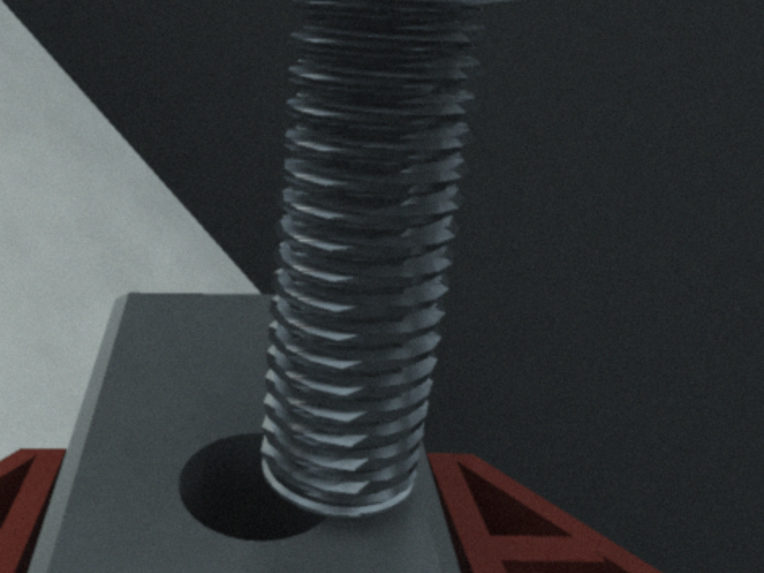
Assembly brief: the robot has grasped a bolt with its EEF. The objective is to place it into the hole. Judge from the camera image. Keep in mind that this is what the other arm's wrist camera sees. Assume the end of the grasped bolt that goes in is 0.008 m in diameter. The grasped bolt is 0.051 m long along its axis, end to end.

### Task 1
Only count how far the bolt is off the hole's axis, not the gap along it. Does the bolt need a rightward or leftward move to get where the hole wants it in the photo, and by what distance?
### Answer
Leftward, 3.9 mm

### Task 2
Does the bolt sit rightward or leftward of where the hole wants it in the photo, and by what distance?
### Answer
Rightward, 3.9 mm

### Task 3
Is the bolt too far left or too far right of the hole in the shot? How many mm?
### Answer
Right, 3.9 mm

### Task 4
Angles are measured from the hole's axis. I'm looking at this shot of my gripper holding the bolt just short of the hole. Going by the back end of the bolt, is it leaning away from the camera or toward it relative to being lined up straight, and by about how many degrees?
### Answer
Away from the camera, 5°

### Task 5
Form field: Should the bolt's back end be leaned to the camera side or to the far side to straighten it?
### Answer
The back end should be leaned 5° to the camera side.
